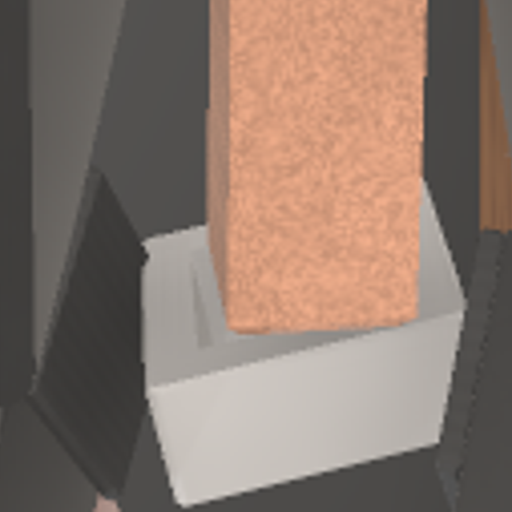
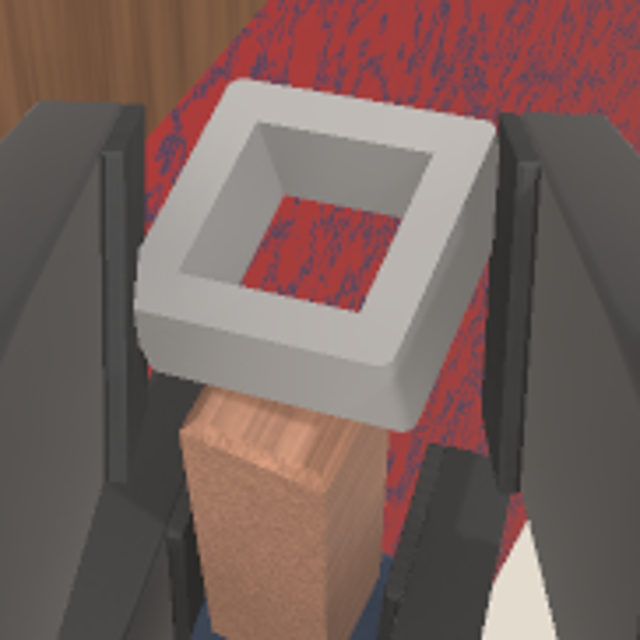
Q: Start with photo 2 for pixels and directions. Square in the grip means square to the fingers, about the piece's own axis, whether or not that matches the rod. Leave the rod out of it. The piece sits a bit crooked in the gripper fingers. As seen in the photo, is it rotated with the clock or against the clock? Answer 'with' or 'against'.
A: with

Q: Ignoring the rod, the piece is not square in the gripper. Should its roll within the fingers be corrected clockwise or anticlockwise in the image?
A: Anticlockwise

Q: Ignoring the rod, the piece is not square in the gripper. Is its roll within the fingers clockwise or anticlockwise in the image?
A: Clockwise

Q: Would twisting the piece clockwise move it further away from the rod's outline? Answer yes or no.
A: No

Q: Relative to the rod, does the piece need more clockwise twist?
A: Yes.

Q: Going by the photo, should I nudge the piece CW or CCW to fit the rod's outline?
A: Nudge it 3° CW.

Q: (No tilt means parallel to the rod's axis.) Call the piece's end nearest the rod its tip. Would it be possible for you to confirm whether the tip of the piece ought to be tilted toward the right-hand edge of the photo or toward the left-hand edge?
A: It ought to be tilted toward the left-hand edge.

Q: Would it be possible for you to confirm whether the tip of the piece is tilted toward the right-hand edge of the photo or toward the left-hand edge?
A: It is tilted toward the right-hand edge.

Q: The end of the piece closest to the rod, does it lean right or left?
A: It leans right.

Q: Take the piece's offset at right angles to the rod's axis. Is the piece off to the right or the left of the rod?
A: It's off to the right.

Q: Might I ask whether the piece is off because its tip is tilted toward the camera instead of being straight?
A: Yes

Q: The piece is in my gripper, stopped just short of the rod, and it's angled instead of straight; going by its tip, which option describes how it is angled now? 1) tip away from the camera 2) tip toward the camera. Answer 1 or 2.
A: 2

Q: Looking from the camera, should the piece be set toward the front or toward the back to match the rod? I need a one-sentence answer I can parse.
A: It should be set toward the front.

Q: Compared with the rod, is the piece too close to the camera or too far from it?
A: Too far
